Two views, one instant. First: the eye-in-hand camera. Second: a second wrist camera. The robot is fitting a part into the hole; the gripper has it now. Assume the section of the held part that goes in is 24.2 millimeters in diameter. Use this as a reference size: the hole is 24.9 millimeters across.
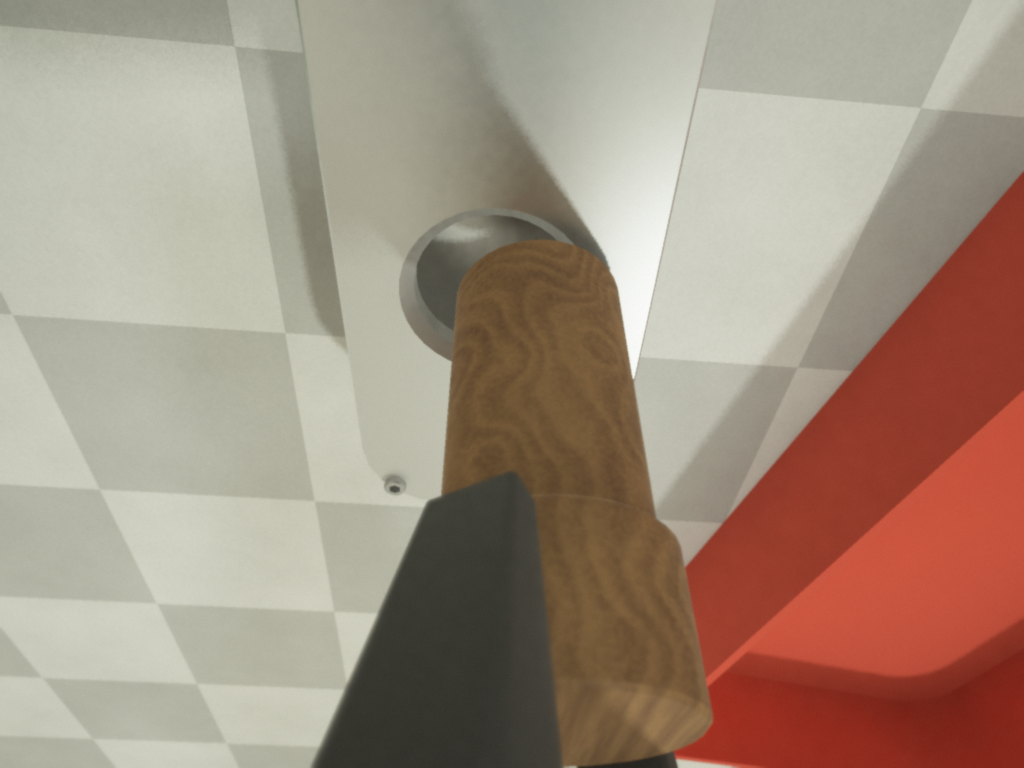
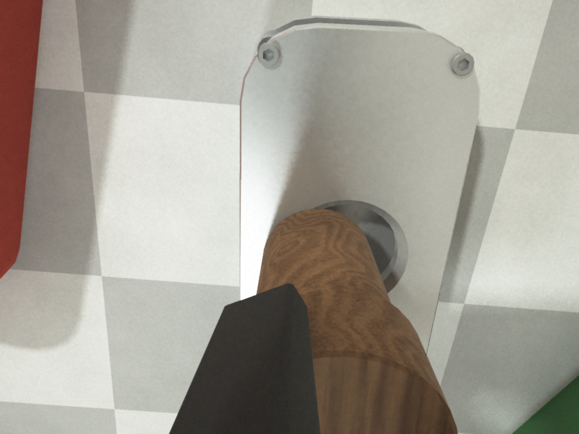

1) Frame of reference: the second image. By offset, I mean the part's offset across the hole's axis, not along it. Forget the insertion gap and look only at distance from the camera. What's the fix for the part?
Move it away from the camera.

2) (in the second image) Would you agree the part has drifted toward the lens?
Yes

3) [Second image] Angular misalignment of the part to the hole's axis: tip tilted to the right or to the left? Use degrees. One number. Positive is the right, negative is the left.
-1

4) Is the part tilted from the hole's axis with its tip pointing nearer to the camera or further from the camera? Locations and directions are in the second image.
Further

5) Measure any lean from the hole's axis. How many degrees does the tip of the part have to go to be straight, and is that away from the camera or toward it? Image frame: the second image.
8°, toward the camera
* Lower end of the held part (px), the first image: (537, 306)
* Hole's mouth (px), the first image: (495, 297)
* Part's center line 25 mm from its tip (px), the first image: (543, 442)
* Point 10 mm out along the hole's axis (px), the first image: (493, 337)
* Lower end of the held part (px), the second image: (316, 260)
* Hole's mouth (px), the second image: (344, 257)
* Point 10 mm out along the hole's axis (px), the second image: (348, 282)
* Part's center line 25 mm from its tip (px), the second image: (322, 316)
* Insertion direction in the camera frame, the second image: [0.01, -0.44, 0.90]
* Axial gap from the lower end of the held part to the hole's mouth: 1.8 mm
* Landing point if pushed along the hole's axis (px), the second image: (316, 256)
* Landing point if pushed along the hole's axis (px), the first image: (537, 299)

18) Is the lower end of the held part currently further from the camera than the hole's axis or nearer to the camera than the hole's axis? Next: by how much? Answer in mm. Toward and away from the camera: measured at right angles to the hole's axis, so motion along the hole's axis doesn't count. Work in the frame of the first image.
0.5 mm further
